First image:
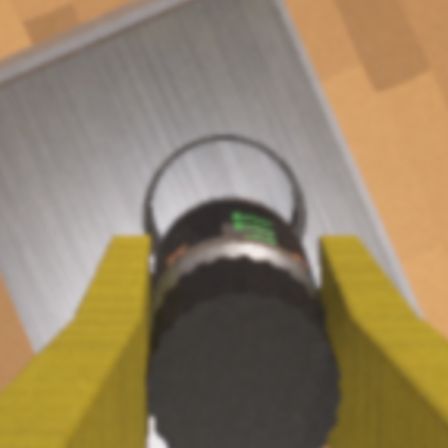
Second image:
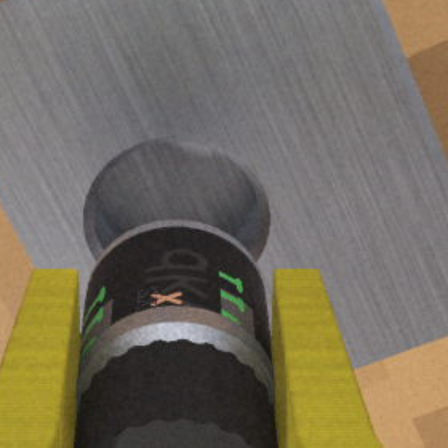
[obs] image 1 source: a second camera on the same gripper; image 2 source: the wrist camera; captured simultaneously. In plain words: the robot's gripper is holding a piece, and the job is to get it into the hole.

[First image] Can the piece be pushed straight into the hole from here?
No. Move the piece 1.7 mm toward the camera. Then push it straight in.
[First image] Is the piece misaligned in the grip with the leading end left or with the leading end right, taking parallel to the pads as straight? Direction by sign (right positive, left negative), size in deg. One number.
0
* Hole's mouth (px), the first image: (224, 217)
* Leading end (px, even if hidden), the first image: (229, 270)
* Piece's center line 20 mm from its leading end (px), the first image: (236, 328)
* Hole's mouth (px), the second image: (176, 221)
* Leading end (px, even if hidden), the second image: (175, 288)
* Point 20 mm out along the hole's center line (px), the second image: (176, 307)
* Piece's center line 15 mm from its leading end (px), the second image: (175, 366)
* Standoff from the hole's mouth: 18.7 mm
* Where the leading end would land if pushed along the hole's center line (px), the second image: (175, 210)
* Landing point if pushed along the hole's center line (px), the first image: (225, 228)
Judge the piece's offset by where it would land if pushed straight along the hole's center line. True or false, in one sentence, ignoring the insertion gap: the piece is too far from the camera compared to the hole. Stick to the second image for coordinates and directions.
False, it is not too far from the camera.
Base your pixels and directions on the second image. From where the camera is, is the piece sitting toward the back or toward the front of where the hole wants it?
front
